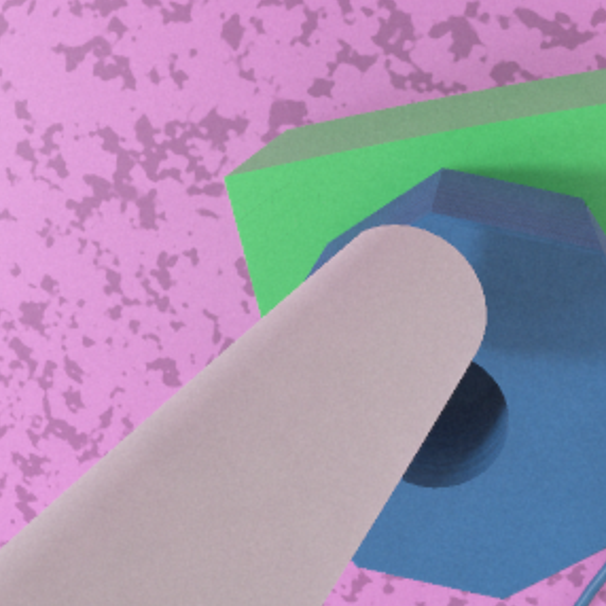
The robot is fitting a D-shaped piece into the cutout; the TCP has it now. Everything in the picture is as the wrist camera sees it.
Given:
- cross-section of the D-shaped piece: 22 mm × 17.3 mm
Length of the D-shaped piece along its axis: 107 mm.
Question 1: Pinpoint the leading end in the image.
(402, 307)
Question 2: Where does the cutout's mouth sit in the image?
(433, 421)
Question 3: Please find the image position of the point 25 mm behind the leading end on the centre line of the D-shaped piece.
(335, 387)
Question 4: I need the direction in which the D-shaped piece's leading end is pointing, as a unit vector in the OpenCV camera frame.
[0.40, -0.44, 0.80]
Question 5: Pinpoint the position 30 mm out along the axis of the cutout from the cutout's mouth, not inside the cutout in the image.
(417, 523)
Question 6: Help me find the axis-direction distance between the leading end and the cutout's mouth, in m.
0.013
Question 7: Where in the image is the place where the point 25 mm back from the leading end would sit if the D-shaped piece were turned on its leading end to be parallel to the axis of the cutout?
(381, 381)
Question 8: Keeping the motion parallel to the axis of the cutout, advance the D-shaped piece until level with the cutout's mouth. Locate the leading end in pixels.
(410, 278)
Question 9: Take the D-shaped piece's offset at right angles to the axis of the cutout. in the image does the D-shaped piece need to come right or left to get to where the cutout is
right
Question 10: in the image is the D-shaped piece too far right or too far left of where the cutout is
too far left
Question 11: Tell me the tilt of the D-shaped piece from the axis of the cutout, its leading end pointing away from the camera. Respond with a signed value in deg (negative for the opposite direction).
-4
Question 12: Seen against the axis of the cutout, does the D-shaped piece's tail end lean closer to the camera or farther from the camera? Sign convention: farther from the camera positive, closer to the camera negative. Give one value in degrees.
4
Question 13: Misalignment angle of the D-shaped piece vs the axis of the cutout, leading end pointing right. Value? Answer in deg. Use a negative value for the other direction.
11
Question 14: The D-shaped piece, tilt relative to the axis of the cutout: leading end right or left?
right
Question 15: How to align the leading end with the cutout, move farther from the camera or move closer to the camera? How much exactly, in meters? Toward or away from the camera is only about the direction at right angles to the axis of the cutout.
0.021 m farther
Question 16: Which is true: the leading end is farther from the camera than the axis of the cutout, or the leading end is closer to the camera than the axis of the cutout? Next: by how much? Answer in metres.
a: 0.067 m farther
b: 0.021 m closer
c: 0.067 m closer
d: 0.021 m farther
b
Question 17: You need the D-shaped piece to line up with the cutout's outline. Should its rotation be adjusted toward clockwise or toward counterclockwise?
It should be adjusted toward counterclockwise.
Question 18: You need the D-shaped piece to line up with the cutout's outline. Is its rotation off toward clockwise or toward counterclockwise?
It's off toward clockwise.
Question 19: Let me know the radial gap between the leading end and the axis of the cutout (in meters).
0.022
